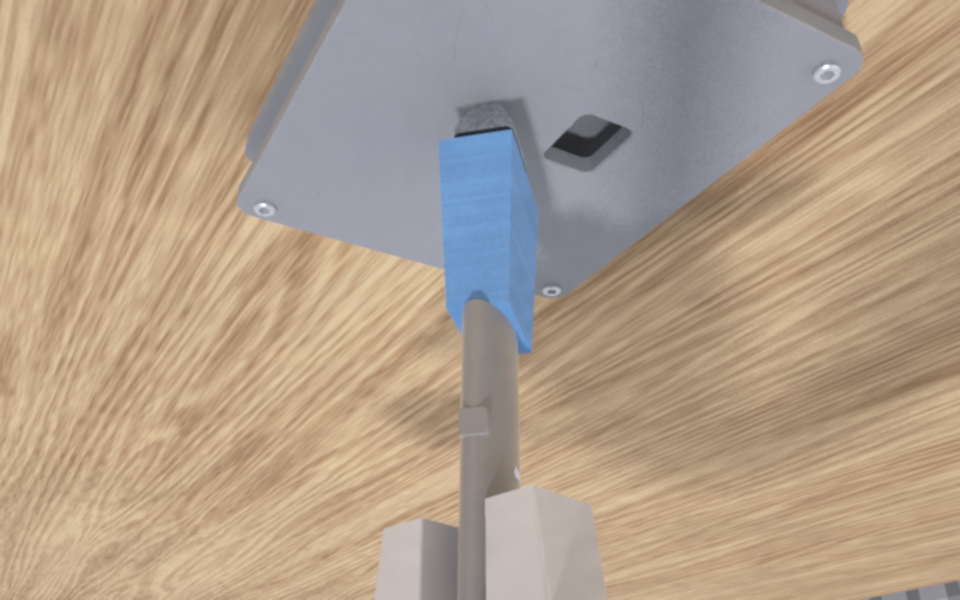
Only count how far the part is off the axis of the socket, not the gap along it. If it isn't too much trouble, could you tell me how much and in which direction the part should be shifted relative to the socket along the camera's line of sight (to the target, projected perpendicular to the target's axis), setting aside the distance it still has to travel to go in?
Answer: 10 mm away from the camera
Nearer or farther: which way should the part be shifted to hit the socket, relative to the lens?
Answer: Farther
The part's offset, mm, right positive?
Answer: -17 mm
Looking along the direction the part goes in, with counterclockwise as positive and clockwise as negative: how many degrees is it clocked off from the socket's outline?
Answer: 42°
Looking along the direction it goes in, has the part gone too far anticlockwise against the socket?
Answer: Yes
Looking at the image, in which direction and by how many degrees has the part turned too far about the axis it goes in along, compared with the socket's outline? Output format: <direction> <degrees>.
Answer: counterclockwise 42
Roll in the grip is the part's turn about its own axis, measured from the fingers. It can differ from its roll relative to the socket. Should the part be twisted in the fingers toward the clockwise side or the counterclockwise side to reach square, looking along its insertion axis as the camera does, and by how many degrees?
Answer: the counterclockwise side, 31 degrees
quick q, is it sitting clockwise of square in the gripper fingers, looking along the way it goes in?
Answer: yes
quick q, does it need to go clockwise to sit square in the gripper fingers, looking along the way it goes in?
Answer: no
